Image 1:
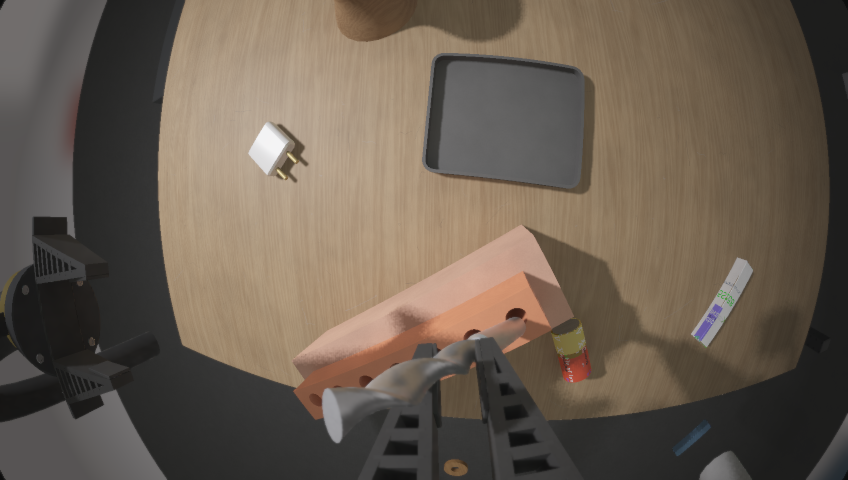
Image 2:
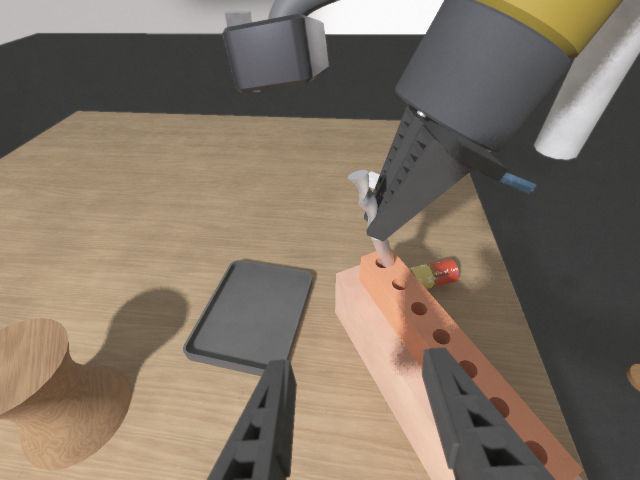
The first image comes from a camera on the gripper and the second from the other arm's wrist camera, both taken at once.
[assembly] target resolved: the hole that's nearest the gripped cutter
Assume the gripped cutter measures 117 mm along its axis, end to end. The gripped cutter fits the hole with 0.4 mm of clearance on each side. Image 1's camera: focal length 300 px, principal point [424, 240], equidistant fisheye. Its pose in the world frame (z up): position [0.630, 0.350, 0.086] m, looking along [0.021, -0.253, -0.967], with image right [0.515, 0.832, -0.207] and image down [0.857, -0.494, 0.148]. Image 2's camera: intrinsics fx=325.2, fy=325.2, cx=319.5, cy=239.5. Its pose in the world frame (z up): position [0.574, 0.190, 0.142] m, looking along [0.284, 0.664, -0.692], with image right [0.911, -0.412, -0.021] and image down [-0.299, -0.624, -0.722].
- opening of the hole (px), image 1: [516, 318]
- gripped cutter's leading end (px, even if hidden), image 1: [516, 327]
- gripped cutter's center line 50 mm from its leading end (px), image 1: [480, 347]
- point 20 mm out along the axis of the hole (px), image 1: [520, 335]
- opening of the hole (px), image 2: [382, 262]
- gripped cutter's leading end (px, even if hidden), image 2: [387, 261]
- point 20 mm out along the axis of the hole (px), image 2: [385, 245]
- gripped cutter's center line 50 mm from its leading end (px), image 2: [378, 234]
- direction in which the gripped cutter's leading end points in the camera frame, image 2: [0.31, 0.43, 0.85]
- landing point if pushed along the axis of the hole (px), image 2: [387, 263]
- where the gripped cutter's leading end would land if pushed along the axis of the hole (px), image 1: [515, 325]

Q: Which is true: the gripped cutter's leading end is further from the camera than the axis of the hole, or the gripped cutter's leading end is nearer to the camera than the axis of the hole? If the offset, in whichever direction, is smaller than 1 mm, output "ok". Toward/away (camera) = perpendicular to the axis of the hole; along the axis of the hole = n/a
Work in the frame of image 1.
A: further

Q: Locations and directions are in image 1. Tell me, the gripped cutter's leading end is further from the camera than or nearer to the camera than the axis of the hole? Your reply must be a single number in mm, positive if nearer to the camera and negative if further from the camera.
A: -3.9

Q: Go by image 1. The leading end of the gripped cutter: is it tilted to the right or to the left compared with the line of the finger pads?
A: right

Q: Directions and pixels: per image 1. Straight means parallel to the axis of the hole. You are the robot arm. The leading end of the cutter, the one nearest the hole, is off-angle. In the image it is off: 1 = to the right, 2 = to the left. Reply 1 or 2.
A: 1

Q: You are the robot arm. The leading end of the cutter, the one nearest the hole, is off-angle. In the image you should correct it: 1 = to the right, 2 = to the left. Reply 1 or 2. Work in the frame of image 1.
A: 2

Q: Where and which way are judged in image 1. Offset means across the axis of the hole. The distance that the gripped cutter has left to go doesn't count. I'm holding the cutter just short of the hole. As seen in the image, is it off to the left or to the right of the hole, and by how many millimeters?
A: To the left, 1.1 mm

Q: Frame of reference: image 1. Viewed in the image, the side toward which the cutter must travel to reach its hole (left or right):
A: Right

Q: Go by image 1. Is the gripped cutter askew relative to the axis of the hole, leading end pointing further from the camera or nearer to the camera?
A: further
